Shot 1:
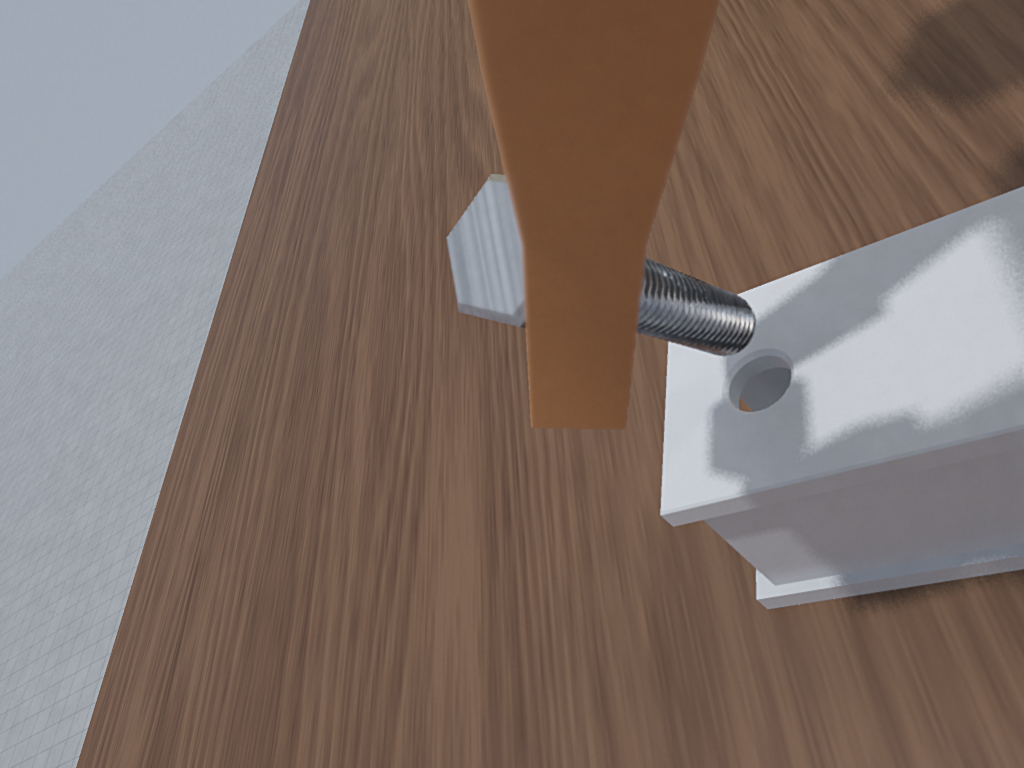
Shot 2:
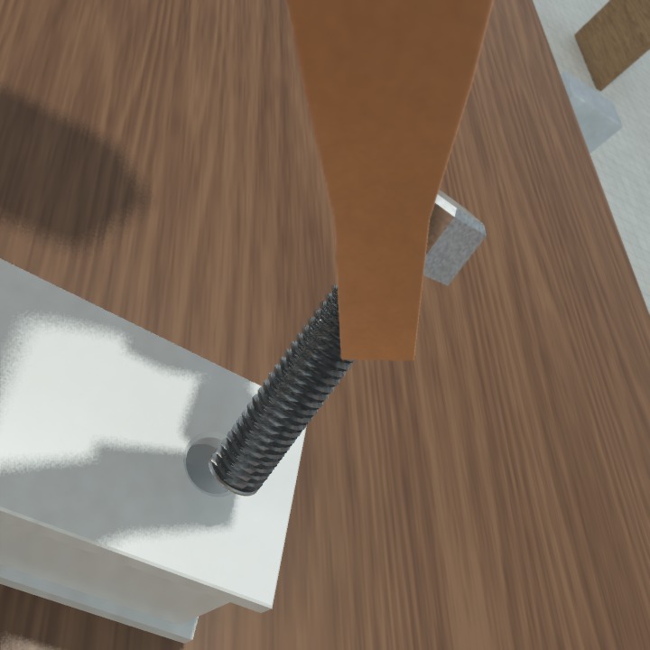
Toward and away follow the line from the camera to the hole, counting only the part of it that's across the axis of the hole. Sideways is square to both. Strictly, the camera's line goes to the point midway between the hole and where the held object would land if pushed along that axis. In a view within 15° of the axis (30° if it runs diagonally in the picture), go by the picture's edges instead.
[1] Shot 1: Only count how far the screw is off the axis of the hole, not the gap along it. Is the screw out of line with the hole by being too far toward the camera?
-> No
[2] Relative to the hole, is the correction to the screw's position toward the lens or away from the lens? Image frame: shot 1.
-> Toward the lens
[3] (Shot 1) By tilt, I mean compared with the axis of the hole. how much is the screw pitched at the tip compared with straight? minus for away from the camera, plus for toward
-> -25°
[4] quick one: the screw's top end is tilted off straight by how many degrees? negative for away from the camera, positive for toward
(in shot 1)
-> +25°
